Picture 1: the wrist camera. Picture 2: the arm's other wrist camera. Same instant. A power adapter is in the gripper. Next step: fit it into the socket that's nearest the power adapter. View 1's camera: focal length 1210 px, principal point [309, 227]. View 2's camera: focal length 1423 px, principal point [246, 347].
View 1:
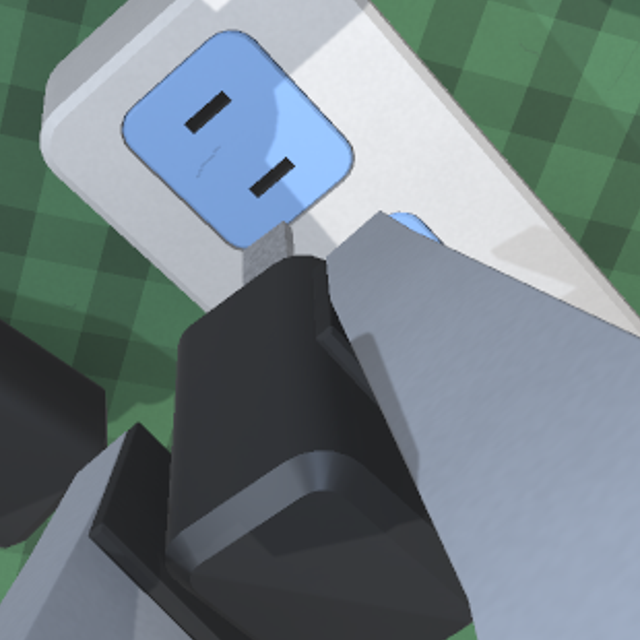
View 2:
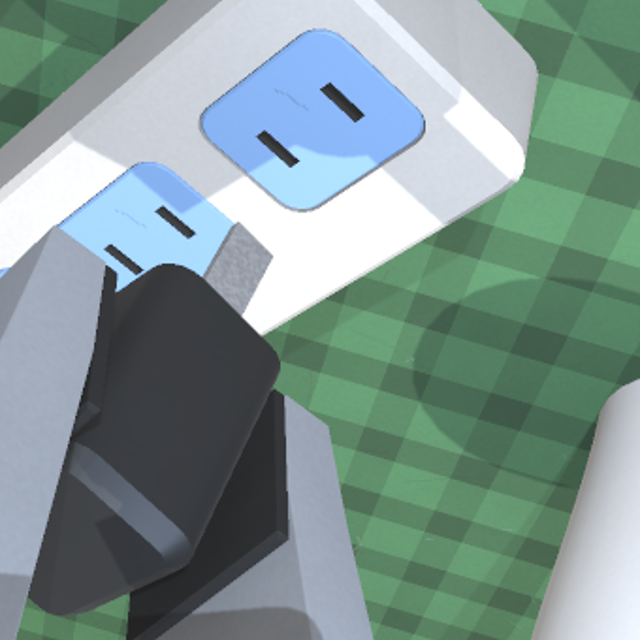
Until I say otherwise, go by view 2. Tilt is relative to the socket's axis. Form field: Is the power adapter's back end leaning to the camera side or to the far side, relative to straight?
The back end leans 3° to the camera side.
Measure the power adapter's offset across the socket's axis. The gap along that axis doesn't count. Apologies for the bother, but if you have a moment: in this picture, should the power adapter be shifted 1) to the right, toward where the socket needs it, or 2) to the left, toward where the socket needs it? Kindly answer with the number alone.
1
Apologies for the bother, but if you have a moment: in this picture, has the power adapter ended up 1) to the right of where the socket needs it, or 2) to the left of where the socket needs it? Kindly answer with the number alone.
2
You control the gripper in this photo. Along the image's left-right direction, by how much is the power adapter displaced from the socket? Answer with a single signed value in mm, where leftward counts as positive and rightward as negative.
+5.3 mm
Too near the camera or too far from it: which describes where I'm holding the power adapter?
Too far from it.
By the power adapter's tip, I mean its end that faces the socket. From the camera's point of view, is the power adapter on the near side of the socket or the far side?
The far side.
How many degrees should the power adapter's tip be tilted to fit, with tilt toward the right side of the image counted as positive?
-7°
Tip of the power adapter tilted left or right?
Right
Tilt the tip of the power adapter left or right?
Left
